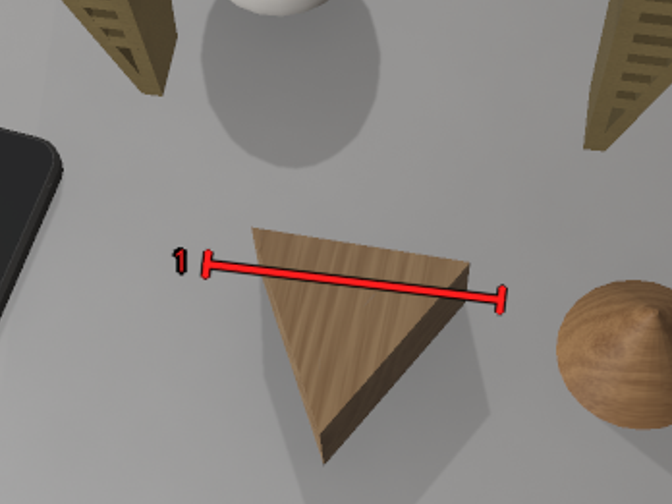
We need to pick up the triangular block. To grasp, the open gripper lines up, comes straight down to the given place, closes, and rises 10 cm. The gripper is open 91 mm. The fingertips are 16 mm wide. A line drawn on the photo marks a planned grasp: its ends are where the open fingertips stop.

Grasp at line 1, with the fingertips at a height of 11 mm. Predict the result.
It's held firmly, and lifts cleanly.
